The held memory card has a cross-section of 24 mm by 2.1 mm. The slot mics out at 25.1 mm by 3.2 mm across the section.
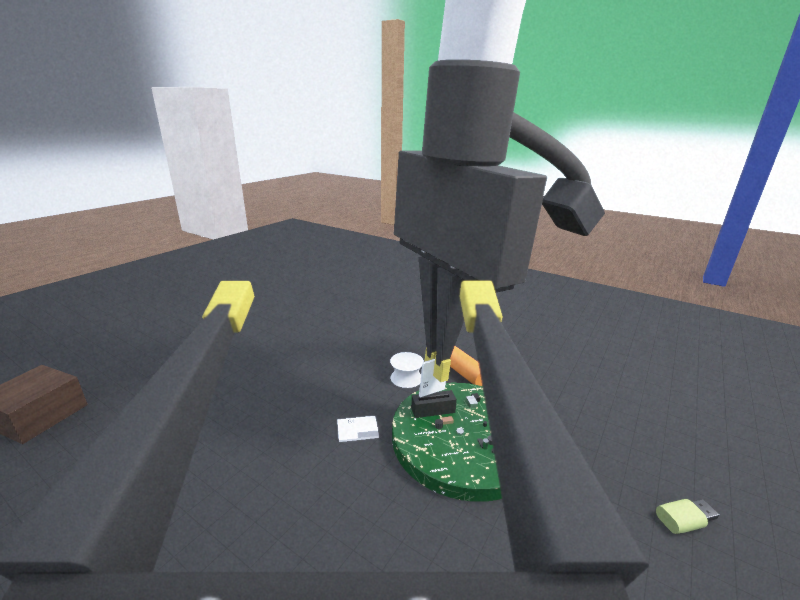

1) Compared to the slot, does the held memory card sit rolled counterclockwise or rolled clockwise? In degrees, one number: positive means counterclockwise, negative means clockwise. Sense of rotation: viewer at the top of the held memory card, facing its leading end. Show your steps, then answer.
Across its leading end, its midline runs from x=419, y=396 to x=443, y=388
Matched to the slot, that would run from x=417, y=393 to x=445, y=391
So it's rolled about 18° counterclockwise
Final answer: +18
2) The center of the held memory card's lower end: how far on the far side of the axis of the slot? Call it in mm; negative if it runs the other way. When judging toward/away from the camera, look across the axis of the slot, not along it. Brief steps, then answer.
Leading end at x=431, y=392, slot at x=434, y=397
Gap along the axis ≈ 4.7 mm
Pushed straight in, it lands at x=431, y=397
Its miss has a component of 0.4 px toward the camera
Scale that way ≈ 0.77 px/mm
Offset = 0.4 / 0.77 = 0.5 mm
Final answer: -0.5
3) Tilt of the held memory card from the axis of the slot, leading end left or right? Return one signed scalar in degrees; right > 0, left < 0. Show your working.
Leading end at x=431, y=392
10 mm back along its center line: x=433, y=382
If it were straight, that would be at x=432, y=382
The difference has a component of 0.6 px right
At about 1.26 px/mm, that's 0.6 / 1.26 = 0.5 mm
Its top leans asin(0.5 / 10) = 3° that way, so its leading end points left
Final answer: -3
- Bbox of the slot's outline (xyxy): [418, 394, 449, 400]
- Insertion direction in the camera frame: [-0.01, 0.90, 0.44]
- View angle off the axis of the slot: 52 deg
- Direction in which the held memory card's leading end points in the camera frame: [-0.06, 0.90, 0.43]
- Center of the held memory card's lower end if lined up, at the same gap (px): x=434, y=392
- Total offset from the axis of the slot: 2.1 mm
